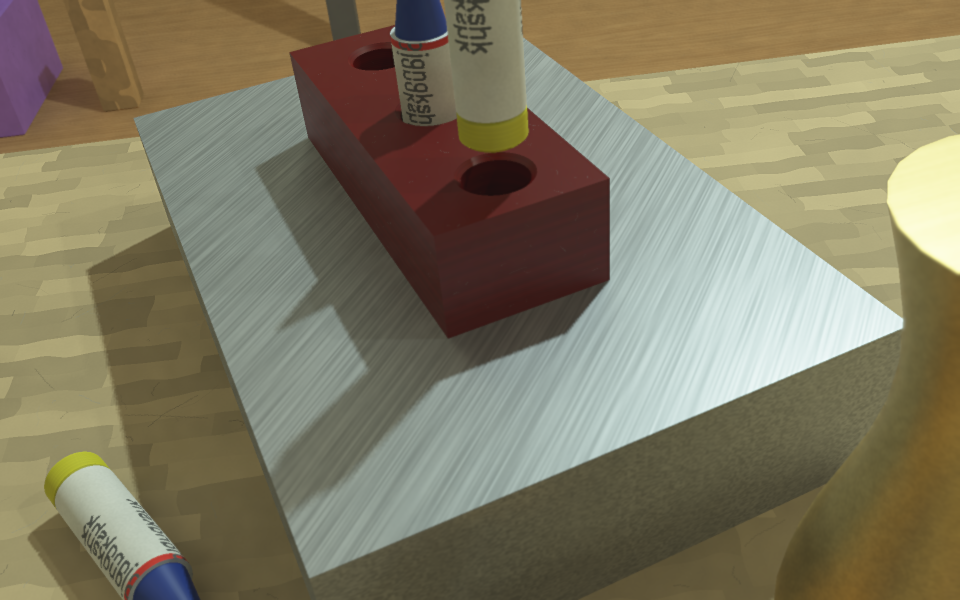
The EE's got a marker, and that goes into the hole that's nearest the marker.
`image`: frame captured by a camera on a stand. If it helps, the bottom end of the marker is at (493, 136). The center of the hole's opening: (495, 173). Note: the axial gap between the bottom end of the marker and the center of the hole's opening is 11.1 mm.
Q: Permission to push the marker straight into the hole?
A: Yes. It's lined up and straight, so push it straight in.
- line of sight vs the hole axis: 59.2°
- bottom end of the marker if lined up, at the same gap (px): (492, 136)
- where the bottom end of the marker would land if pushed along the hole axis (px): (497, 173)
